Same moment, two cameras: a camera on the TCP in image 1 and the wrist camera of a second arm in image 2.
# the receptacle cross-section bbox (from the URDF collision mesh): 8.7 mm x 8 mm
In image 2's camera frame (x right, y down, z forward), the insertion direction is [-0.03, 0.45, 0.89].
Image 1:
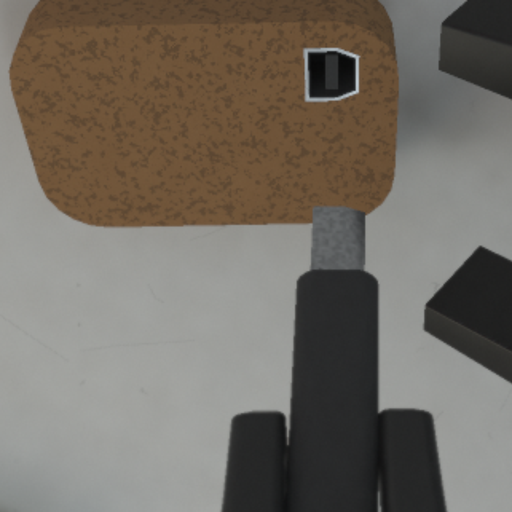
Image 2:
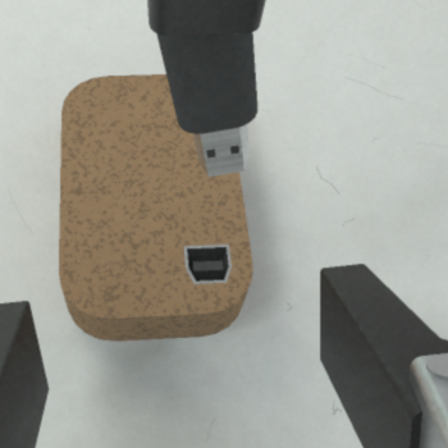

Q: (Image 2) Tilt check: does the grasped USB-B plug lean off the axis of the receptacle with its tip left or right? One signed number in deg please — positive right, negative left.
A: 12

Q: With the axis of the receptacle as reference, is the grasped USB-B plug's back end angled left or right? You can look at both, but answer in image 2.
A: Left

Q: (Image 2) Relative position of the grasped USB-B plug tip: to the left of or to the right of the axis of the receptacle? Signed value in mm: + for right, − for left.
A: -1

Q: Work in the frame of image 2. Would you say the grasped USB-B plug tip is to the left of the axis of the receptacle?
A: Yes

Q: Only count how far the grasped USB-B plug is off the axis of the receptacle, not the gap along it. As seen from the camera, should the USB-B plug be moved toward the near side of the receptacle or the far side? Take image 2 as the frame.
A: far

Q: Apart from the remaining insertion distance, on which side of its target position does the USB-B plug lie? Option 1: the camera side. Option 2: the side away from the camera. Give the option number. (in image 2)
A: 1
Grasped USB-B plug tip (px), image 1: [339, 223]
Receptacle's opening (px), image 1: [331, 74]
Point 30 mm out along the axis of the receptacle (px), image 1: [334, 183]
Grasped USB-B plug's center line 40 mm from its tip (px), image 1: [333, 479]
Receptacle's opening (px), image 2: [208, 264]
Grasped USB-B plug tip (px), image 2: [224, 156]
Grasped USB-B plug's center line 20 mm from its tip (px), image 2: [209, 59]
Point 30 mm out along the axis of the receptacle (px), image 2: [223, 183]
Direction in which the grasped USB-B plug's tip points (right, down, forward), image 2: [0.18, 0.47, 0.87]
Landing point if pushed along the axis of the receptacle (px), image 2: [204, 266]
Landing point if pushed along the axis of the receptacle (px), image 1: [335, 79]
